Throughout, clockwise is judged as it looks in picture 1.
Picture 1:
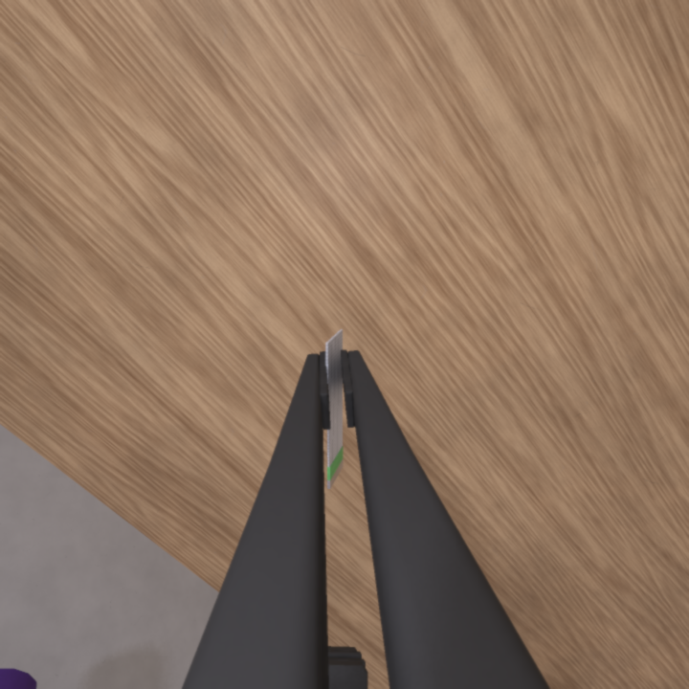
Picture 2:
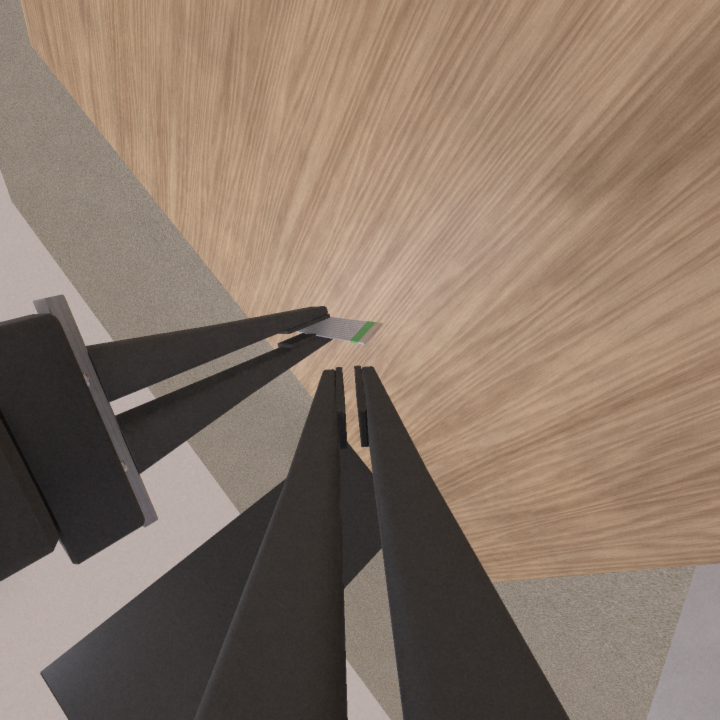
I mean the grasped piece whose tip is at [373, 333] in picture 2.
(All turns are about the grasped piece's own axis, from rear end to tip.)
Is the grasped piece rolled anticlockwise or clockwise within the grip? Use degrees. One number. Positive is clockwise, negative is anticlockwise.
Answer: 23
